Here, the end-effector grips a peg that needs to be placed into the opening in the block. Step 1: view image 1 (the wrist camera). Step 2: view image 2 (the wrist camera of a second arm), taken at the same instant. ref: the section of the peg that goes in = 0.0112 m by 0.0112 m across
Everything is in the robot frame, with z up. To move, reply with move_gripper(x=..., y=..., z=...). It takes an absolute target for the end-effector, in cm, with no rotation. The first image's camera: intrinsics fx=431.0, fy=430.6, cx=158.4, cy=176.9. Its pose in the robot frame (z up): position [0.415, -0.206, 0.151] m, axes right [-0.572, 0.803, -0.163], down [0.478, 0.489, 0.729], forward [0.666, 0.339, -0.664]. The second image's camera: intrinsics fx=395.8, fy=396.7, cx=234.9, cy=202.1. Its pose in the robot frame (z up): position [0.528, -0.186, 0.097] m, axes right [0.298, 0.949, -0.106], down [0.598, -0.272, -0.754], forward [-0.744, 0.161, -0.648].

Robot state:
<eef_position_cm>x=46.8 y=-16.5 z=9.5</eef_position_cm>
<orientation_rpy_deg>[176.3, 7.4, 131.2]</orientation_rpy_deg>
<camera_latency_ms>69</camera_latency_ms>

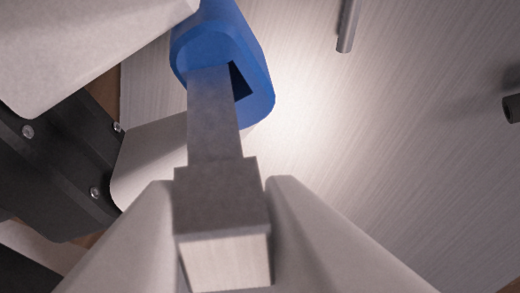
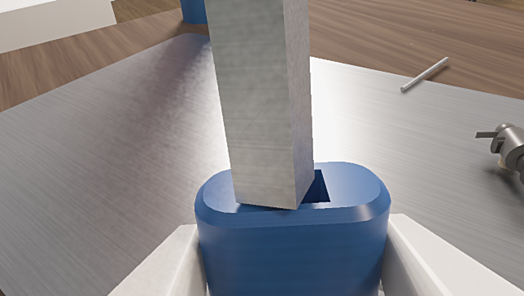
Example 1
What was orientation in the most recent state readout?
[176.3, 7.4, 131.2]
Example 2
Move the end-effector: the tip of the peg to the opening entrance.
move_gripper(x=46.7, y=-16.1, z=9.4)
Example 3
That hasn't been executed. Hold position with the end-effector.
move_gripper(x=46.8, y=-16.5, z=9.5)
